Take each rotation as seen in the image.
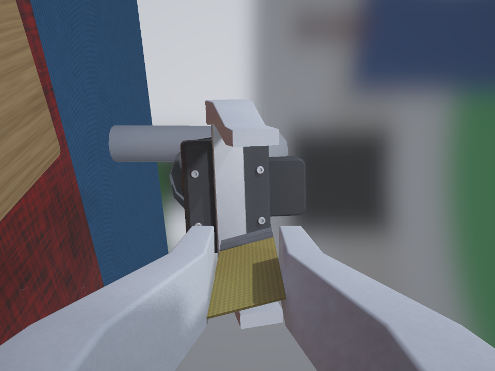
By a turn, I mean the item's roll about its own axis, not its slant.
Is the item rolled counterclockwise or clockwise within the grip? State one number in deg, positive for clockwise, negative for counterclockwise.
-16
